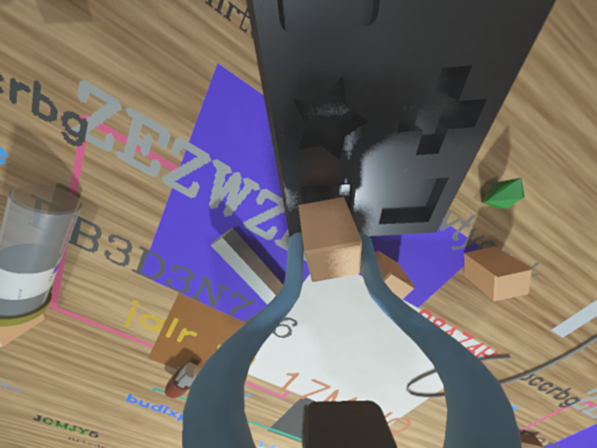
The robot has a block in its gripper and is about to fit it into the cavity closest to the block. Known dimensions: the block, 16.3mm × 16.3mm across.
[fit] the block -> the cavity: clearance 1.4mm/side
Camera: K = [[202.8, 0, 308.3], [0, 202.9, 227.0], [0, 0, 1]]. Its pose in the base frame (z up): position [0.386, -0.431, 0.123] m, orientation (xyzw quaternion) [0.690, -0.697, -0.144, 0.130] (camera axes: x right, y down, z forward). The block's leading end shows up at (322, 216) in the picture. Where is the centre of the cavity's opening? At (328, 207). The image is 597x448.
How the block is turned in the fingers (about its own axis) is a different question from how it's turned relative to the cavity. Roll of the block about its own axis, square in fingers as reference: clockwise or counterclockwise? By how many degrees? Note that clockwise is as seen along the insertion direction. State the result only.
8.3 deg counterclockwise
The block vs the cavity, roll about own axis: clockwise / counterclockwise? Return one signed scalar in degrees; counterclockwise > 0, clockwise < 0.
4.4
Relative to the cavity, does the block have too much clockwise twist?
No.
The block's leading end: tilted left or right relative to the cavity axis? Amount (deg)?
6.2 deg left
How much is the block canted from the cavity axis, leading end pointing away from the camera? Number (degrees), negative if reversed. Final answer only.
-1.1
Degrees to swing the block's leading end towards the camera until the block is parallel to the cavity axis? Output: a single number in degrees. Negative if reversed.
-1.1
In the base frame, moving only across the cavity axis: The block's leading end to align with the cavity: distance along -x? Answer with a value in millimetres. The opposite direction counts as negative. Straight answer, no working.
0.1
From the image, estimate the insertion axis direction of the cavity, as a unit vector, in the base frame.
[0.35, 0.02, -0.94]
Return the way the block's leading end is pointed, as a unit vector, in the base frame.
[0.36, 0.13, -0.93]
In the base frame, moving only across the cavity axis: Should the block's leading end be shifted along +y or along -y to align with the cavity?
-y
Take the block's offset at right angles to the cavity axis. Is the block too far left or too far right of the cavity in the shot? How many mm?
Left, 2.5 mm
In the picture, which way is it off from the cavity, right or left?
left
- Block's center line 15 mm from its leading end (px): (330, 246)
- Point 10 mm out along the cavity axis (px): (330, 224)
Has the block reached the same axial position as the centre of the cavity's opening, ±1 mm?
No
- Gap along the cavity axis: 6.0 mm
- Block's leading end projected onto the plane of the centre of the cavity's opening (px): (321, 207)
